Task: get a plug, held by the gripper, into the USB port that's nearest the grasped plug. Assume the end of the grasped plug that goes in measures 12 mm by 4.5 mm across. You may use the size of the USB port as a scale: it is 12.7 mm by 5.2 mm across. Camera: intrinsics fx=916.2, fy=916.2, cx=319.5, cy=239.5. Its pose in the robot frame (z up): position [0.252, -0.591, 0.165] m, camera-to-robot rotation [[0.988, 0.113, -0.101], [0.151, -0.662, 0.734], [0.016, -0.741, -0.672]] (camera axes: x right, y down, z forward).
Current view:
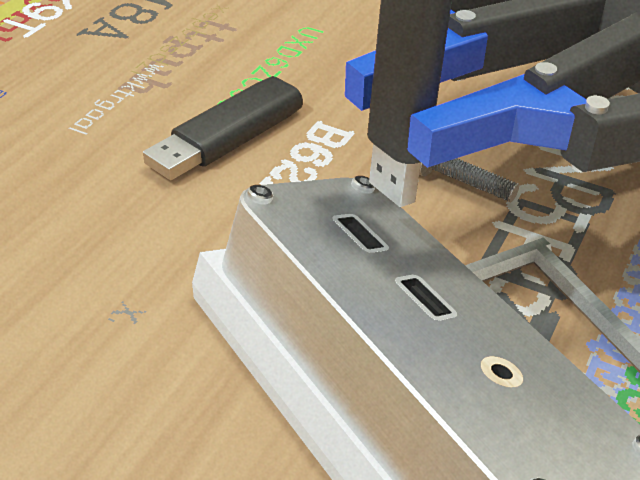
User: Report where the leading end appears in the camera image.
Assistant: (391, 192)

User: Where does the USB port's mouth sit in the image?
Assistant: (360, 232)

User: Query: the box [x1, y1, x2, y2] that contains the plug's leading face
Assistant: [368, 177, 415, 208]

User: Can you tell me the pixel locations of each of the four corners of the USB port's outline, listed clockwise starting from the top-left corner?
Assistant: (336, 218), (353, 216), (385, 247), (367, 249)

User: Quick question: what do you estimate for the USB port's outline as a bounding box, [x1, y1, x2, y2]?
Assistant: [336, 216, 385, 249]

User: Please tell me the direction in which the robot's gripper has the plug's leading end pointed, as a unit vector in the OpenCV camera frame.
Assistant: [-0.06, 0.81, 0.58]

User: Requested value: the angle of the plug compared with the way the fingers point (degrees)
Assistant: 85°

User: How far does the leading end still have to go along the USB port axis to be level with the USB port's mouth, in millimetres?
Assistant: 10.7 mm

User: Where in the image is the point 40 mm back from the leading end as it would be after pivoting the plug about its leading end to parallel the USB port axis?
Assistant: (453, 28)

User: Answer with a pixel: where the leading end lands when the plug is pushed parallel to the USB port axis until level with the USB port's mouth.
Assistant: (377, 231)

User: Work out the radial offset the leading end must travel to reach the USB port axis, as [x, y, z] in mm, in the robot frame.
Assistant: [-3.7, -2.9, 1.5]

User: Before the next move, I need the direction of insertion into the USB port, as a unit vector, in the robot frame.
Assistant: [-0.23, -0.21, -0.95]

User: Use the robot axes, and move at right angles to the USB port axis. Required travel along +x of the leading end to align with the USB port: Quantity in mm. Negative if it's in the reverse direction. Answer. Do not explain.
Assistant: -3.7

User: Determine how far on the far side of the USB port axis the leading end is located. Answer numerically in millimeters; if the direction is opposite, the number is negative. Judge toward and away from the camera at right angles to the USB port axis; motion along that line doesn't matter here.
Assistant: +3.5

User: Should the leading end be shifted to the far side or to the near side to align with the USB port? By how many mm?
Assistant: Near side, 3.5 mm

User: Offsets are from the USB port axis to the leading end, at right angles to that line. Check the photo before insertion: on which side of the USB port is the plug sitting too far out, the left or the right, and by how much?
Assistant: The right, 3.6 mm

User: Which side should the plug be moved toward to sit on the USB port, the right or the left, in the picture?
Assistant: left

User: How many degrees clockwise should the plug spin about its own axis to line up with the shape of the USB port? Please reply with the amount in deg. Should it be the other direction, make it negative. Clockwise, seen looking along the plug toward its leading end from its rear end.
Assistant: -1

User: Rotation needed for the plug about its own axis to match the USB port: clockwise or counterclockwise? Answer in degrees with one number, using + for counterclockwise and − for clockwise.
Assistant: +1

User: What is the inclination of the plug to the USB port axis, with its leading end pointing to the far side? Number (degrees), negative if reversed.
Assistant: +7

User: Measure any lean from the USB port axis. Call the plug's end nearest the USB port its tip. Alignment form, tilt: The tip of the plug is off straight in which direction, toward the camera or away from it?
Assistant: The tip is off straight by 7° away from the camera.
